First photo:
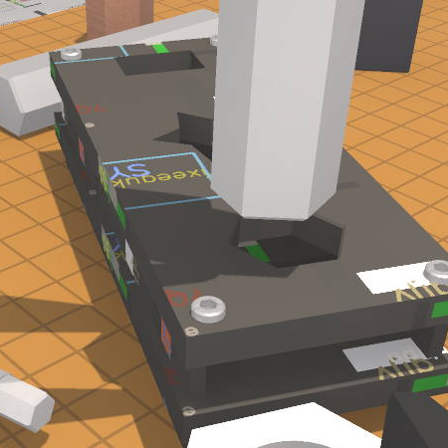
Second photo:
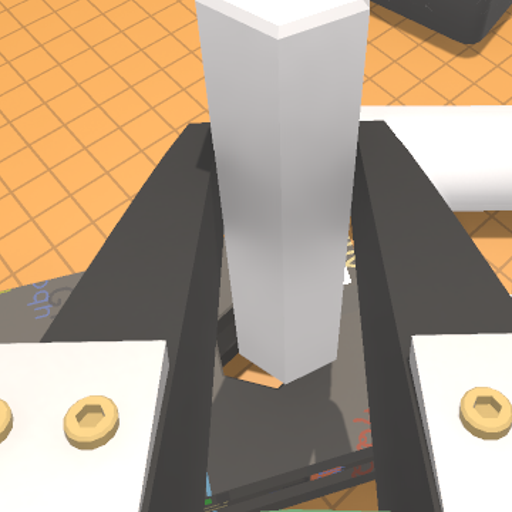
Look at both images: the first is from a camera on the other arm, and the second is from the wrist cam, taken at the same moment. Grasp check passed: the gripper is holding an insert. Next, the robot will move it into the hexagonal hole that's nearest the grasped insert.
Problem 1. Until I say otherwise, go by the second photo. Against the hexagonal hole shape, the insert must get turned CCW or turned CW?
CCW
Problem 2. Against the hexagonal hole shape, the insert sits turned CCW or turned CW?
CW
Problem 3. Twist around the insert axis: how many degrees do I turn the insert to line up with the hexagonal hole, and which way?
19.6°, counterclockwise
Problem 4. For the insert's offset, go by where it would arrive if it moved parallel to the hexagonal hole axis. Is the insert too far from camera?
No
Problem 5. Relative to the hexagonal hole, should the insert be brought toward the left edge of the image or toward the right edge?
It should be brought toward the left edge.
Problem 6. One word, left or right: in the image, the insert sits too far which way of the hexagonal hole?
right
